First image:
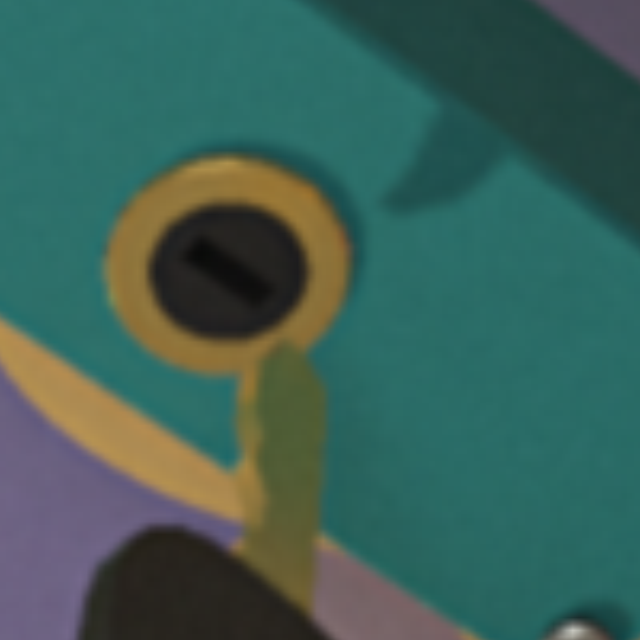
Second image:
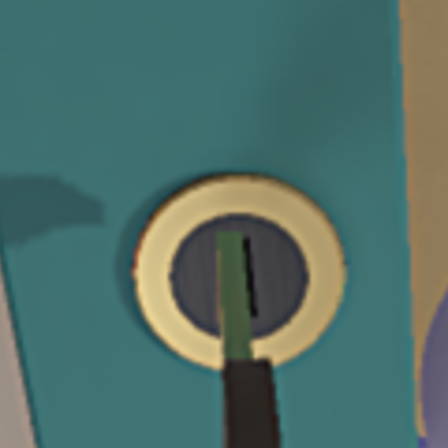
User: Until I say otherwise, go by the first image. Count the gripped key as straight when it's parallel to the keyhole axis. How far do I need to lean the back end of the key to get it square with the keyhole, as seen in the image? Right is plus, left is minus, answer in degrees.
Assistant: 5°
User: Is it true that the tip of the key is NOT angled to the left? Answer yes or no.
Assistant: yes
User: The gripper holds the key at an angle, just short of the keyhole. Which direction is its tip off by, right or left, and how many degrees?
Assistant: Right, 5 degrees
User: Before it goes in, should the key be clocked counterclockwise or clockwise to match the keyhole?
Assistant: counterclockwise
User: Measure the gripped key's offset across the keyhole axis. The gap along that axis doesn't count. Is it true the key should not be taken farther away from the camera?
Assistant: Yes
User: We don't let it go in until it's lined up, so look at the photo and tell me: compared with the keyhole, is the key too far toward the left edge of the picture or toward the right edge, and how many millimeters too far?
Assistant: Toward the right edge, 4.6 mm
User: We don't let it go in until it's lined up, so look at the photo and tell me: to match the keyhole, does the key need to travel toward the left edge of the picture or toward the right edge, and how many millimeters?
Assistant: Toward the left edge, 4.6 mm
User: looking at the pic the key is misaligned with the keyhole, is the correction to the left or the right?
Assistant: to the left
